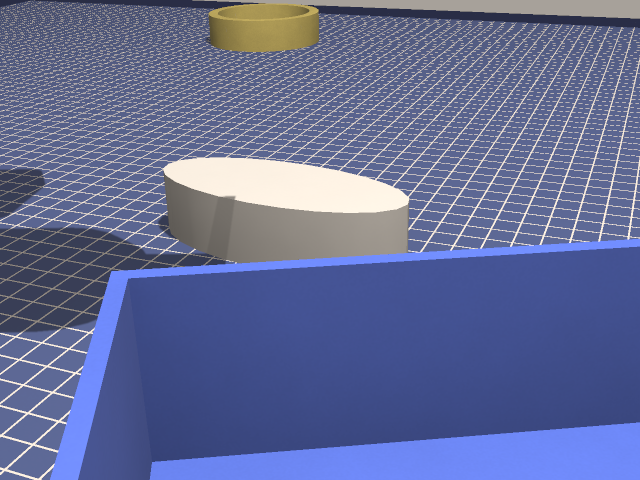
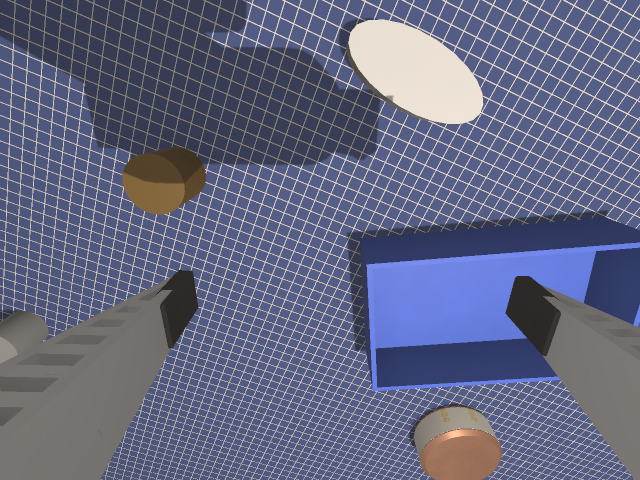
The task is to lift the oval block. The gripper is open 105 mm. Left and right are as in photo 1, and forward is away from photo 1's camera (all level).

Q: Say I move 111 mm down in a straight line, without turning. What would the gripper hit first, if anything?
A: Nothing
